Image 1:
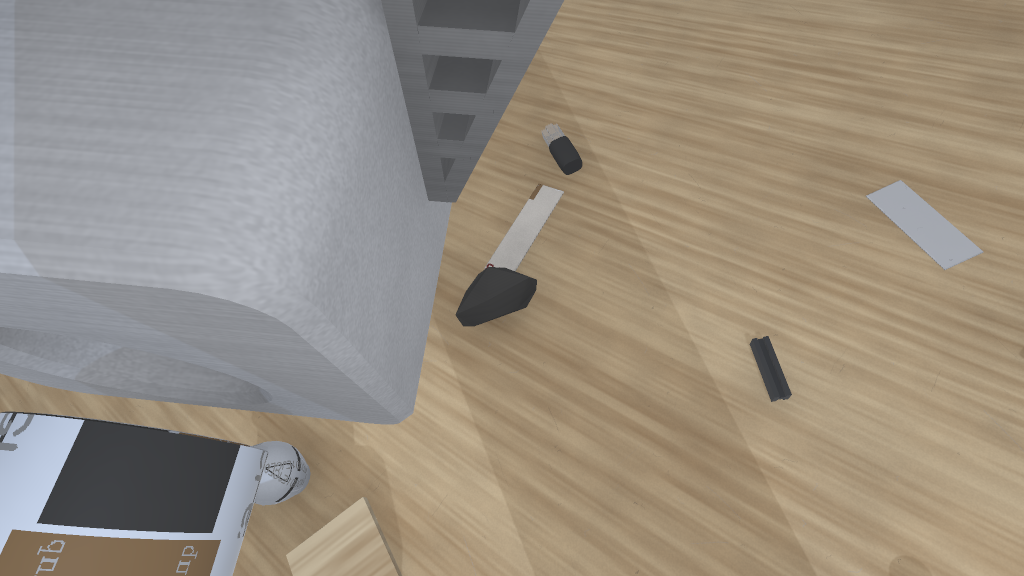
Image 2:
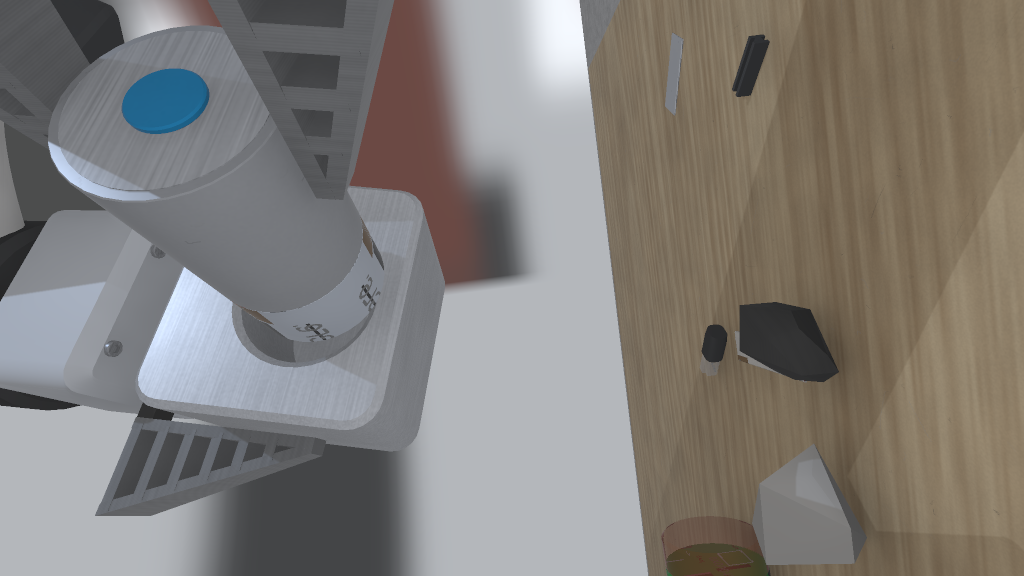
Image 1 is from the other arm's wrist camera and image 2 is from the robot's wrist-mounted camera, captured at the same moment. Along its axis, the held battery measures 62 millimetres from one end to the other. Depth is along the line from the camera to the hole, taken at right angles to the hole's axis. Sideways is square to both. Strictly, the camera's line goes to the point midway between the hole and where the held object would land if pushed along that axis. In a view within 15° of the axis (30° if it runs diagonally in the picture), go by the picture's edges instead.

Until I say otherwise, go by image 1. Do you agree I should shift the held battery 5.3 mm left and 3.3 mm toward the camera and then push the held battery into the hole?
Yes. It's already straight, so go ahead.
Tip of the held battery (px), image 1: (149, 434)
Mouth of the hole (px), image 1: (128, 373)
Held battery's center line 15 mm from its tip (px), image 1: (102, 550)
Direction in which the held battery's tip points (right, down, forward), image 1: [0.10, -0.90, 0.43]
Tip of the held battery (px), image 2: (319, 280)
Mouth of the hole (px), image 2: (305, 296)
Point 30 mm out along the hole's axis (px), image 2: (252, 242)
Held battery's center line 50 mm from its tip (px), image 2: (211, 153)
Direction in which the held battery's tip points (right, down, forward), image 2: [0.00, 0.42, 0.91]
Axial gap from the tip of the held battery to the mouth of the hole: 7.3 mm
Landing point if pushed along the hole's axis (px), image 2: (329, 291)
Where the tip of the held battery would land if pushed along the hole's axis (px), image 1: (169, 385)
